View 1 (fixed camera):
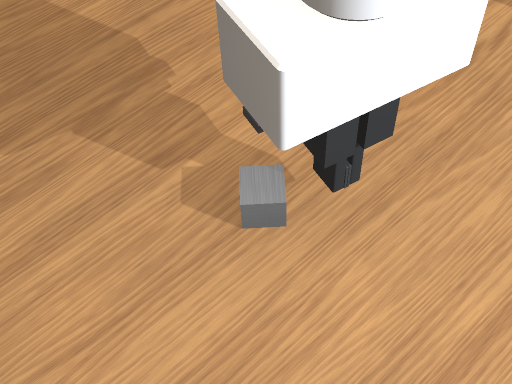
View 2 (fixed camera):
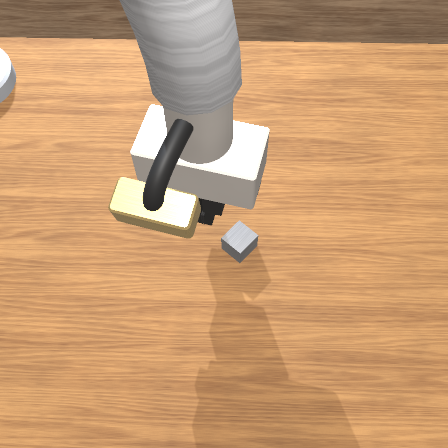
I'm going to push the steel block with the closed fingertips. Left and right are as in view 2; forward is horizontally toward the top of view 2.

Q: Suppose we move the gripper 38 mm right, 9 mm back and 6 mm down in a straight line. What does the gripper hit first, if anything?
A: The steel block
